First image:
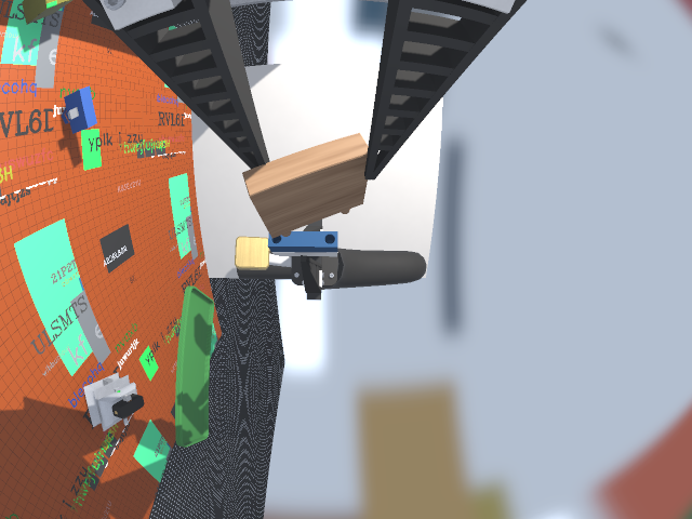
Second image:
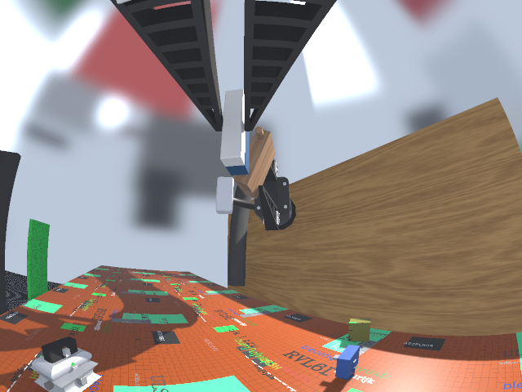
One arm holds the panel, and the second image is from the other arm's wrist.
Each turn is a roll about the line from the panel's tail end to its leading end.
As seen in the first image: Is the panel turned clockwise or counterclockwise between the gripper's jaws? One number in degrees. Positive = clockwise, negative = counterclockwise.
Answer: -23
